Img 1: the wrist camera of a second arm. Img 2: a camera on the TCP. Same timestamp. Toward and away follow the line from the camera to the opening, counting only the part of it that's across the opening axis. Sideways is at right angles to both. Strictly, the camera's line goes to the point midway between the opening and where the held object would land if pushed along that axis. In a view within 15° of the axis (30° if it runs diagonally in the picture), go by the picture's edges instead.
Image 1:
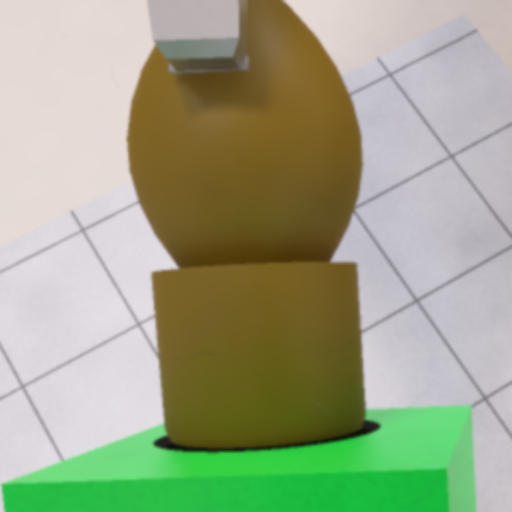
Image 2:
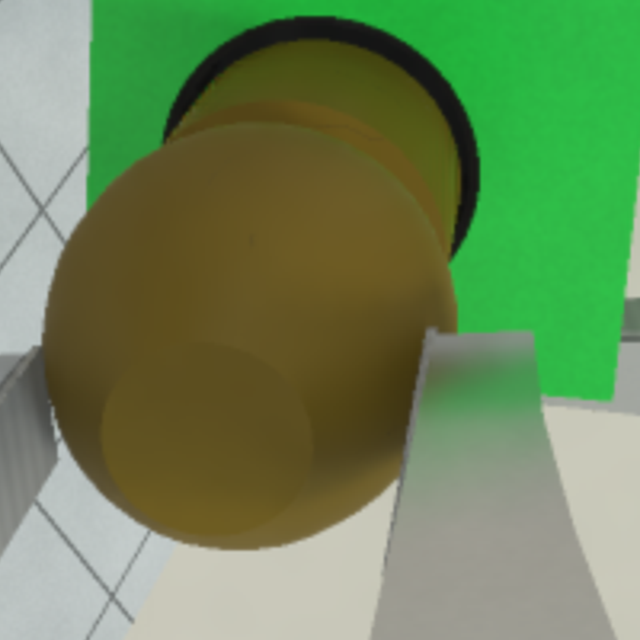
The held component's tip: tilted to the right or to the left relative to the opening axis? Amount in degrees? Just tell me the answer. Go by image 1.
0°
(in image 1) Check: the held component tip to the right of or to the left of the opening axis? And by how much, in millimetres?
0 mm
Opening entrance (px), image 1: [269, 432]
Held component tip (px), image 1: [268, 431]
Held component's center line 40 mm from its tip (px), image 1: [244, 109]
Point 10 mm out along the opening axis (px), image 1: [263, 354]
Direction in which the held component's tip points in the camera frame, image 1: [0.05, 0.99, 0.12]
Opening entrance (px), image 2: [319, 172]
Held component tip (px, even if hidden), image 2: [319, 174]
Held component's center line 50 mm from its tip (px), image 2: [212, 427]
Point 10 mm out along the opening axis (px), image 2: [303, 209]
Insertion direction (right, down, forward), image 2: [0.04, -0.27, 0.96]
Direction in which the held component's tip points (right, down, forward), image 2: [0.04, -0.27, 0.96]
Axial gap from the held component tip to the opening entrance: 0 mm
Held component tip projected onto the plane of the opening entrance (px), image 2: [320, 173]
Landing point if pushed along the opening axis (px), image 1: [268, 432]
